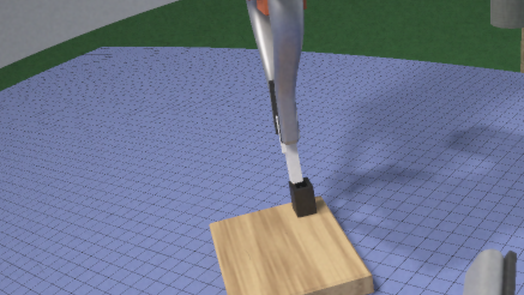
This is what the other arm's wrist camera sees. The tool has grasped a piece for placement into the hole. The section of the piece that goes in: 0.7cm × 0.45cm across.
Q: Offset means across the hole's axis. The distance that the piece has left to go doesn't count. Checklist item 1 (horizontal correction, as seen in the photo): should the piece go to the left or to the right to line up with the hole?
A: Right
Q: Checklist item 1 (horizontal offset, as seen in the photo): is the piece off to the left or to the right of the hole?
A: Left
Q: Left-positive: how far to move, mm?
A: -1.6 mm
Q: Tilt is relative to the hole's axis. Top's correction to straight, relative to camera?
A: 13° toward the camera.
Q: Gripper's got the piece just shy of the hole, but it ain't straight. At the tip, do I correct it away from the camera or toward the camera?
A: Away
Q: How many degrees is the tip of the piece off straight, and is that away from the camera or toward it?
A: 13°, toward the camera
